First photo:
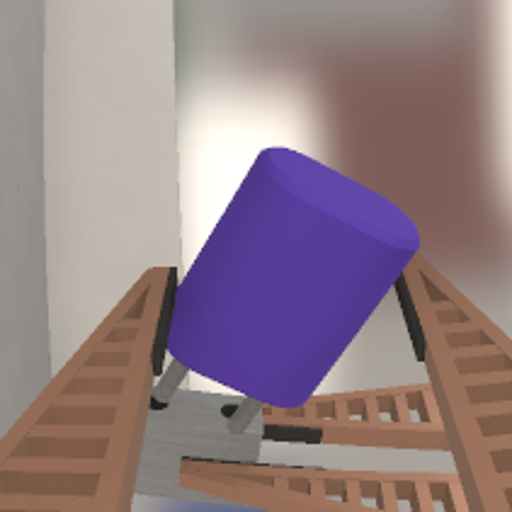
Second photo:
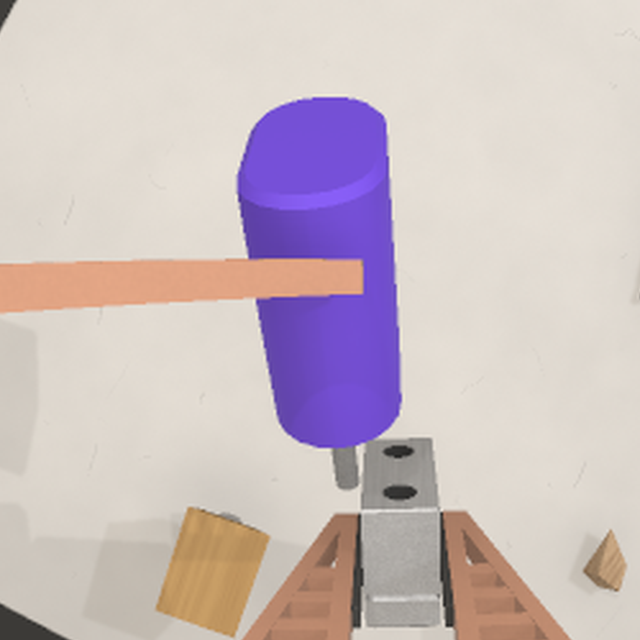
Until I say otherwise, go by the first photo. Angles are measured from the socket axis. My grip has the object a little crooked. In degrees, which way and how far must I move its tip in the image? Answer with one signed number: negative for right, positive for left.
-21°
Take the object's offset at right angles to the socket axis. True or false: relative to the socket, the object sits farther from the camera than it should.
False
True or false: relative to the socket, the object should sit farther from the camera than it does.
True
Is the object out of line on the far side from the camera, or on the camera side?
On the camera side, 9.6 mm.
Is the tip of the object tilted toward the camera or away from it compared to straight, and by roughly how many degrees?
Away from the camera, 2°
